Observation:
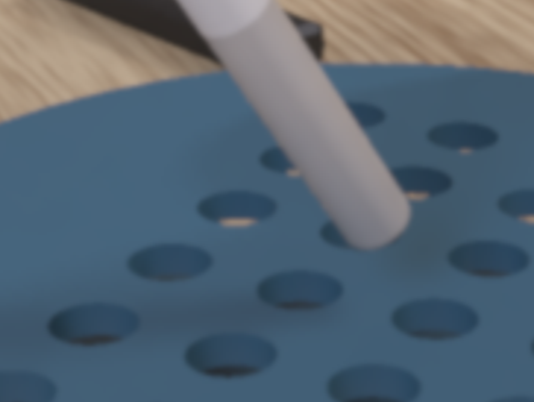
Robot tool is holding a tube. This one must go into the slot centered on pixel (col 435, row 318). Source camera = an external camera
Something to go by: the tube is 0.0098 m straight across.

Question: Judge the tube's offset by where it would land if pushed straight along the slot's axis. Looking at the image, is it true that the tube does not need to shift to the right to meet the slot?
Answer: No
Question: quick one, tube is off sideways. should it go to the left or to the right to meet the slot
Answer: to the right
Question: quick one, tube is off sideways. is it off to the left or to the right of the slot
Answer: to the left
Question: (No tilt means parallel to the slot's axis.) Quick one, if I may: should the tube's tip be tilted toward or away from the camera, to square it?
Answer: Toward
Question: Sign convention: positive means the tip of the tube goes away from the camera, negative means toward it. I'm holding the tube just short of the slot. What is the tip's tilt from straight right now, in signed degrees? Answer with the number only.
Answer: 18
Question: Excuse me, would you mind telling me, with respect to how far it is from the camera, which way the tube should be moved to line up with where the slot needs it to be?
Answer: Nearer the camera
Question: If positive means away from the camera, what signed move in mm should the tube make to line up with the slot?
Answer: -3 mm
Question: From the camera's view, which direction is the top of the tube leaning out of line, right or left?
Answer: Left
